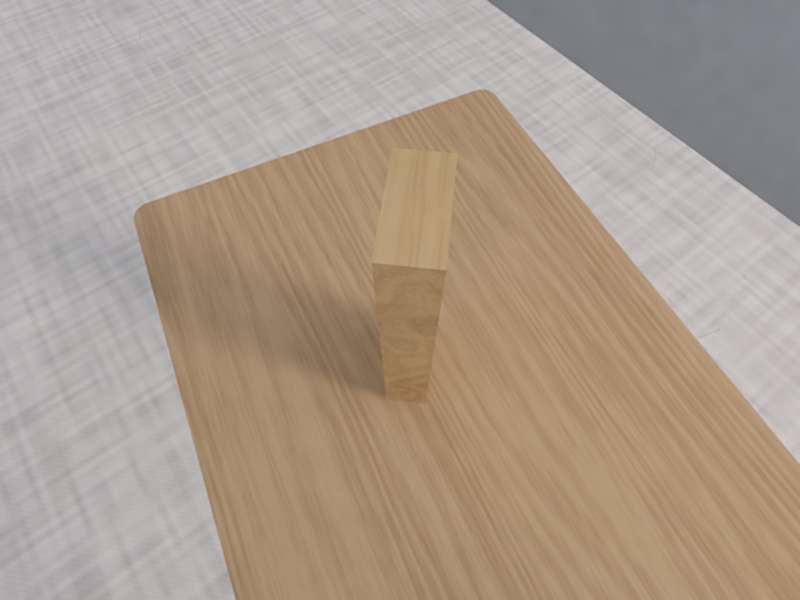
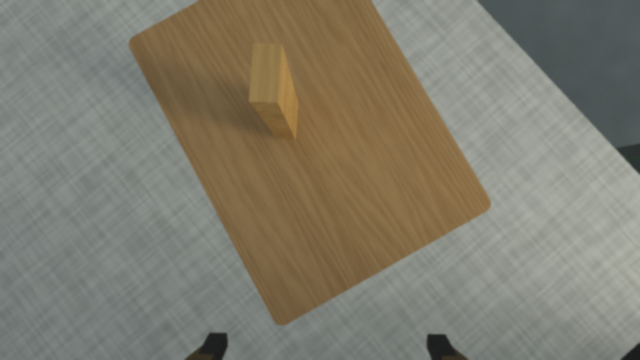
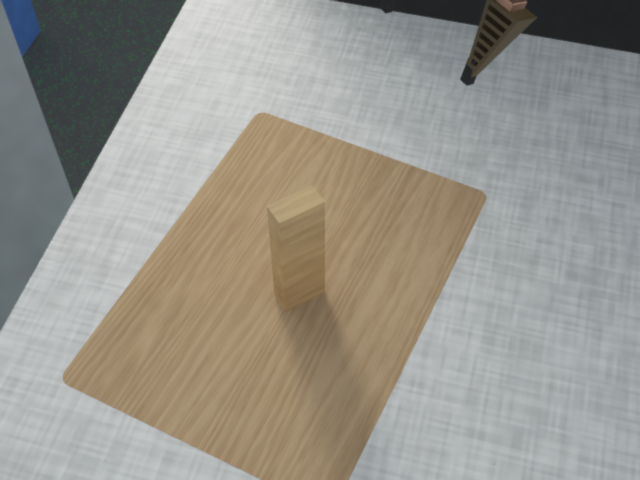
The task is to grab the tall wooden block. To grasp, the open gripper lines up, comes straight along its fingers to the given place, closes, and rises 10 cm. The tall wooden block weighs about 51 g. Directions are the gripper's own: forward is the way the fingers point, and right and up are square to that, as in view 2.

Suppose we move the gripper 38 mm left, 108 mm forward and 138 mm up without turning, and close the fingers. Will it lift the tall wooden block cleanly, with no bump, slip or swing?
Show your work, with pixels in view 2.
Open fingertips: (207, 60) and (335, 59)
Their height above the table: 103 mm
Way in: clear.
The fingers overlap it by 20 mm from their tips.
Width at the pads: 18 mm
Once gripped, the pads press on it head-on.
Weight: about 51 g
Center of mass: (279, 101)
The pads can hold that.
Answer: Yes.

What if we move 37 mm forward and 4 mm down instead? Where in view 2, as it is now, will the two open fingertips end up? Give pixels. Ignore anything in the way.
(247, 303) and (406, 304)
